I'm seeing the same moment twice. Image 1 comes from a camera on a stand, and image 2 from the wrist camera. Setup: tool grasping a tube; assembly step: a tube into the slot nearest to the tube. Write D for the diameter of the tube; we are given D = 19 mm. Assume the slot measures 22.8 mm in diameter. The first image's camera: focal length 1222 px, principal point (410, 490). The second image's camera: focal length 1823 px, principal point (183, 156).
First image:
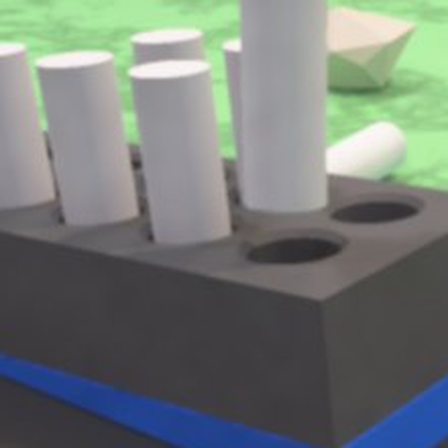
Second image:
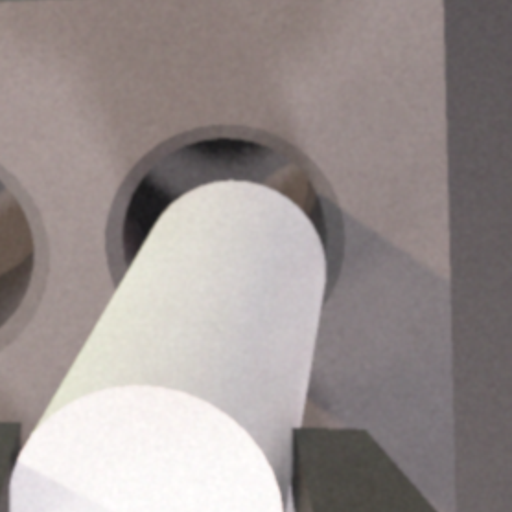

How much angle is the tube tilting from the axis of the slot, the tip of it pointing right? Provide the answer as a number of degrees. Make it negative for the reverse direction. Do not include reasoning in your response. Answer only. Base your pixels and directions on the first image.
-5
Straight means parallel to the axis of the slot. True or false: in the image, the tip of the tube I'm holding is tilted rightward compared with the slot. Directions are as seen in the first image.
False
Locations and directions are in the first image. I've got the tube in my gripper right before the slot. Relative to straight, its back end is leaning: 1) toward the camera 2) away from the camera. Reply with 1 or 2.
2
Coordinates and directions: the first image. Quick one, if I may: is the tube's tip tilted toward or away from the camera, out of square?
Toward
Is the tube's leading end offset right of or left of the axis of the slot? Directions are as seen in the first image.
left
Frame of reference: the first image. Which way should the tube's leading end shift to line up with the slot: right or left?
right
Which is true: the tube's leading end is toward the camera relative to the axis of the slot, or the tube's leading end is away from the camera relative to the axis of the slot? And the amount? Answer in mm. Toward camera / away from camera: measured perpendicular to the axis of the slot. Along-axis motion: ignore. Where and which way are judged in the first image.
toward, 0.3 mm
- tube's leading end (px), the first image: (285, 207)
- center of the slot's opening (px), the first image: (293, 245)
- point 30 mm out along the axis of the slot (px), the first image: (280, 116)
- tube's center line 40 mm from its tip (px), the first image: (283, 23)
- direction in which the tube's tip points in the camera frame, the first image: [-0.03, 0.91, 0.42]
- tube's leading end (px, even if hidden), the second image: (235, 267)
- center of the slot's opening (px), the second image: (225, 242)
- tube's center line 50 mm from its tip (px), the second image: (177, 426)
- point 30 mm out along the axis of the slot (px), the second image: (234, 319)
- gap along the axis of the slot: 9.4 mm
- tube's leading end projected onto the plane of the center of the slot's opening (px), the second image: (232, 245)
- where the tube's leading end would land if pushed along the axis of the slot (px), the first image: (289, 246)
